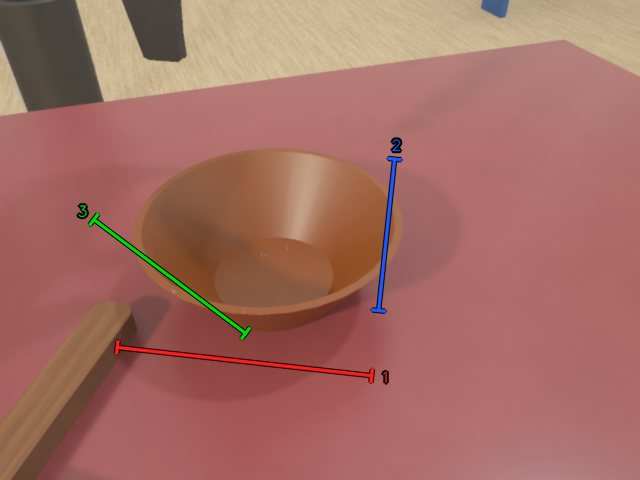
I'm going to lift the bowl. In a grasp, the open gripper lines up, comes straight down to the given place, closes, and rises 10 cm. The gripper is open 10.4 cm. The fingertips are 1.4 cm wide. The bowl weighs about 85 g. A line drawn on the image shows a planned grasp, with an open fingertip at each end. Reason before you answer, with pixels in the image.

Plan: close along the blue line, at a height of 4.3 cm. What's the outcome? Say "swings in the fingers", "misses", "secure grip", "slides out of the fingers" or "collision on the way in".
Open fingertips: (378, 310) and (394, 159)
Way in: clear.
Between the pads: nothing. They close 0.2 cm short of it.
Answer: misses
